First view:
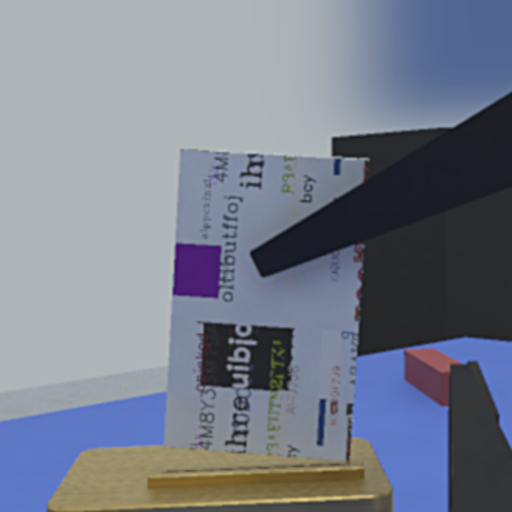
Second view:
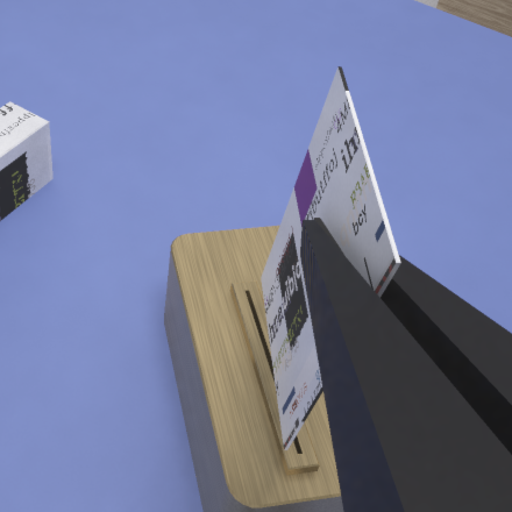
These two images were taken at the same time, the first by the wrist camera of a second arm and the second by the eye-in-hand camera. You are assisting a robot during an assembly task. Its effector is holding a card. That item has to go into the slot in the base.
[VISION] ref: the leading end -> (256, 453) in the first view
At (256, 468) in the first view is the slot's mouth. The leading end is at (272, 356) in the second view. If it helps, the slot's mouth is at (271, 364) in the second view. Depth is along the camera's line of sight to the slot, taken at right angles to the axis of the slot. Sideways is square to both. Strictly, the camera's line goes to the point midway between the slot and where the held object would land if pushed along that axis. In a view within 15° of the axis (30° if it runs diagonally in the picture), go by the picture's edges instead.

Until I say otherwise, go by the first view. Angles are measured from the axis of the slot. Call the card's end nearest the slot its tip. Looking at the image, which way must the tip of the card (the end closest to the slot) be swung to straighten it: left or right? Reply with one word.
right
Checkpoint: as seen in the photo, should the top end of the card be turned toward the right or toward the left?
left
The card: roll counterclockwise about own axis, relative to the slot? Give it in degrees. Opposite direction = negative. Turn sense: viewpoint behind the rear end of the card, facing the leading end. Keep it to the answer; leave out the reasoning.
-9
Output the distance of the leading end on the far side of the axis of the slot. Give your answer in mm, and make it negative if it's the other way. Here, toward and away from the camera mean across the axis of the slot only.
-0.2
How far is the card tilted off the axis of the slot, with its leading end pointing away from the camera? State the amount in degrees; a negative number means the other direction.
-2
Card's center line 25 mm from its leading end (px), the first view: (261, 367)
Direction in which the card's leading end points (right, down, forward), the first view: [-0.06, 1.00, 0.04]
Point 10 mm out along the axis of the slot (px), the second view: (276, 344)
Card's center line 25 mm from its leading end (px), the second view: (293, 311)
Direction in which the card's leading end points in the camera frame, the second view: [-0.08, 0.68, 0.73]
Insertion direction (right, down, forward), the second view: [-0.03, 0.74, 0.67]
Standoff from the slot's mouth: 4.2 mm
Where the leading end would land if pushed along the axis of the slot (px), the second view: (270, 364)
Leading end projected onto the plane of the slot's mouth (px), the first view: (256, 468)
